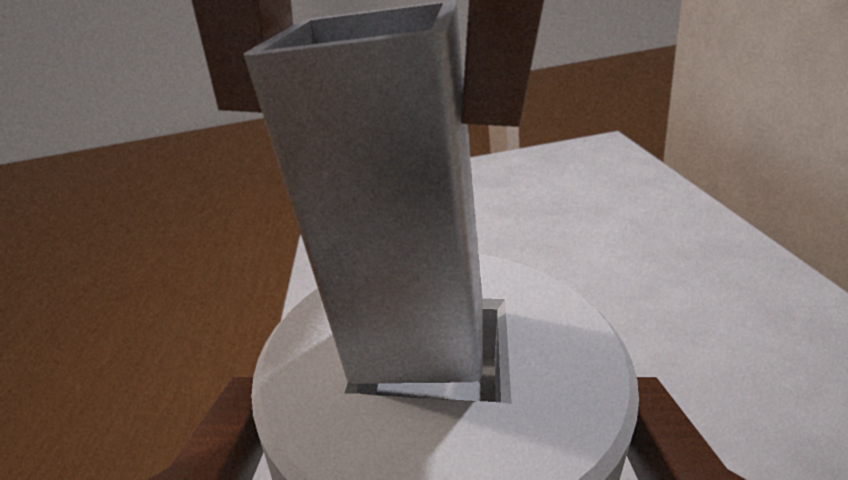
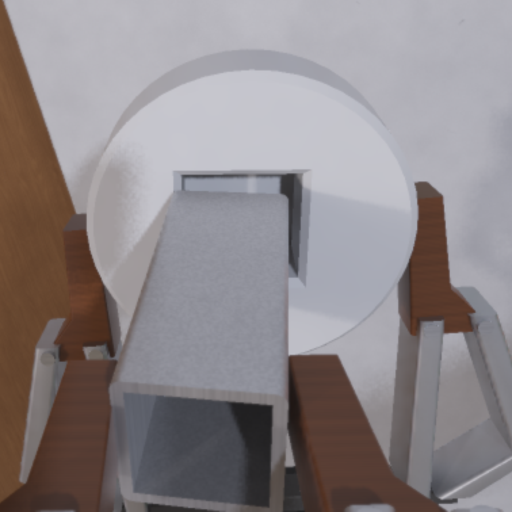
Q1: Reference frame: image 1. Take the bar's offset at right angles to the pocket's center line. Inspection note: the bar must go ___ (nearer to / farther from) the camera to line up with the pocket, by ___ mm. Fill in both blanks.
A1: Farther from, 1 mm

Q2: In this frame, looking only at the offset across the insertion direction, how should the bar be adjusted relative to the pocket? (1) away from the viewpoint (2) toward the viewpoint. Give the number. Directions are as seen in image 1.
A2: 1

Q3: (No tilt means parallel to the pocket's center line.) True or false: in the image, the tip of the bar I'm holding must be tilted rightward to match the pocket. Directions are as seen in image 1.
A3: False

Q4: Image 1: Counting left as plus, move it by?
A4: -3 mm

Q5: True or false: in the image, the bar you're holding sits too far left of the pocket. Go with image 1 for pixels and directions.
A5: True

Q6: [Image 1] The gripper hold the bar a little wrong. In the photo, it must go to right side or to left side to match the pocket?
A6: Right side

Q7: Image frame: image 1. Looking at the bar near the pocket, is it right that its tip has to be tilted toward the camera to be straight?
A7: Yes

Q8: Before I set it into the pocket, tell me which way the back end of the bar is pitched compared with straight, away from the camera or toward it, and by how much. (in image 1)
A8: Toward the camera by 2.0°

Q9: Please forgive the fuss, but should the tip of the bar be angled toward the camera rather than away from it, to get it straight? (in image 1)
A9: Yes
